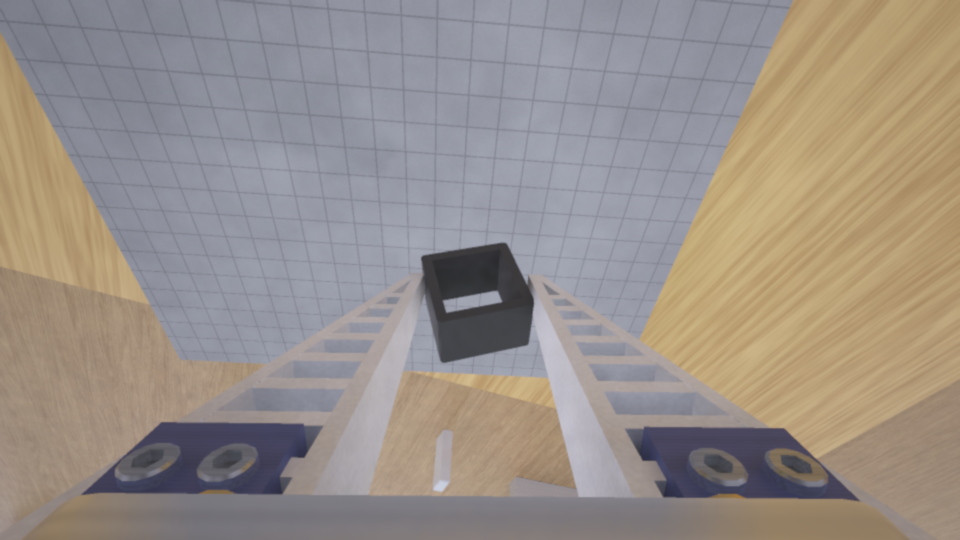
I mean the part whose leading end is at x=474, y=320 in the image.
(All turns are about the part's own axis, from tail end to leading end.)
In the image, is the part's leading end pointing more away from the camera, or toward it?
away
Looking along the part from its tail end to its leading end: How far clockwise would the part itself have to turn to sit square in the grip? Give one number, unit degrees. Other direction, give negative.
15
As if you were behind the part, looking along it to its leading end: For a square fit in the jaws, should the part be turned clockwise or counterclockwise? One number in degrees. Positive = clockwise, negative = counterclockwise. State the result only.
15
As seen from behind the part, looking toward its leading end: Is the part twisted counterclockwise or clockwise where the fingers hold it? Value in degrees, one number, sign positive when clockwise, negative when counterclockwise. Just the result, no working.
-15
